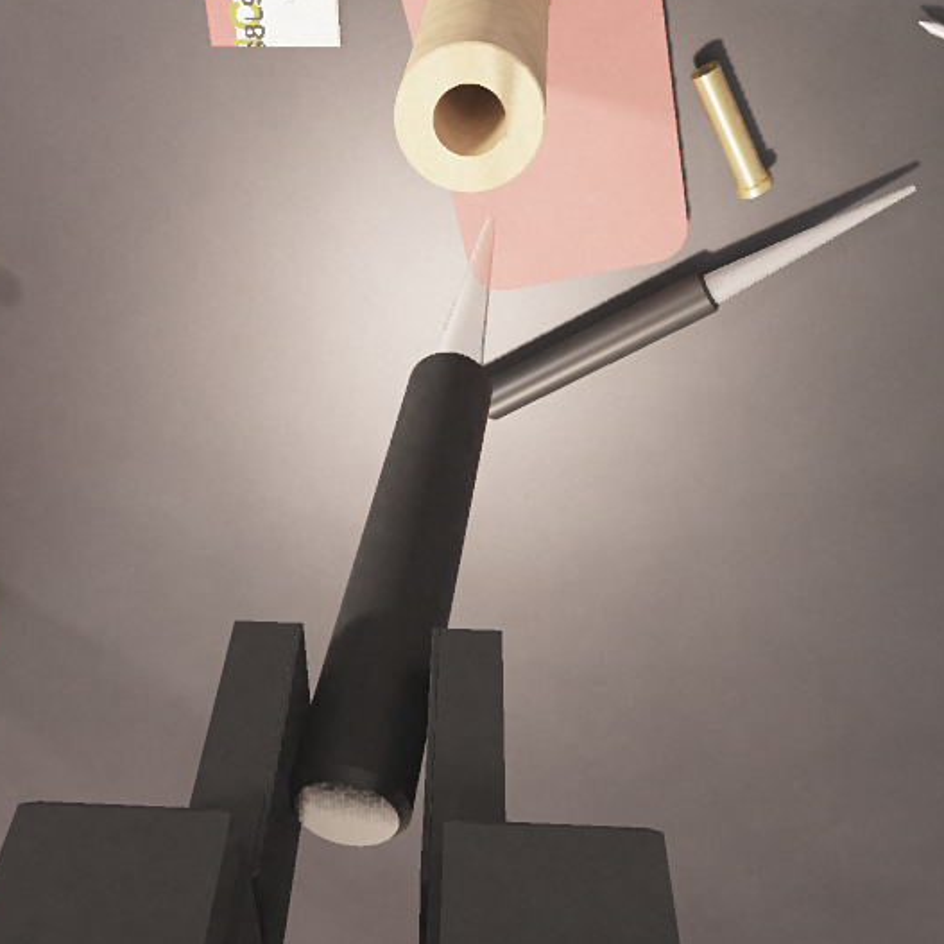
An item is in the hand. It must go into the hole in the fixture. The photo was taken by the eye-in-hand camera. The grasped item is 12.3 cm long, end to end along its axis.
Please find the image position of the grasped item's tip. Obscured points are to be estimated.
[491, 220]
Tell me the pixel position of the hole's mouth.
[469, 120]
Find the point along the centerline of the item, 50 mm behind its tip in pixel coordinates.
[453, 374]
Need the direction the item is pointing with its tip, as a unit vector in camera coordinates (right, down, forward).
[0.16, -0.63, 0.76]
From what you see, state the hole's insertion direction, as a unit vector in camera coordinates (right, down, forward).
[0.11, -0.64, 0.76]
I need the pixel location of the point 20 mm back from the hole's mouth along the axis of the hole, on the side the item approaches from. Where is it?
[461, 165]
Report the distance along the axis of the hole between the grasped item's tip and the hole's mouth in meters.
0.0140 m
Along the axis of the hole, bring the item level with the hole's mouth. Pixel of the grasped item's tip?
[495, 187]
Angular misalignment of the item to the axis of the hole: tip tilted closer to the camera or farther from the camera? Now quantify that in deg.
0 deg
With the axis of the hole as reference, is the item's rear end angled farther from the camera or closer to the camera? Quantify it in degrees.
0 deg
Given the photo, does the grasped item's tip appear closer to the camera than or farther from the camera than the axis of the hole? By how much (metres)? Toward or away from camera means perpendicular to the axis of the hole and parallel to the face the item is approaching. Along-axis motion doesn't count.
farther, 0.0115 m
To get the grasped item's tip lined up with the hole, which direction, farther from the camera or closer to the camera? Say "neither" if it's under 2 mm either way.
closer
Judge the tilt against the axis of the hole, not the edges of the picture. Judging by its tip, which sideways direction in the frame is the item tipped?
Right
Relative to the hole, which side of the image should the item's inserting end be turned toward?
Left
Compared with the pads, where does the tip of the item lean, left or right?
right
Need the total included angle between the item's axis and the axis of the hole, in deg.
3 deg
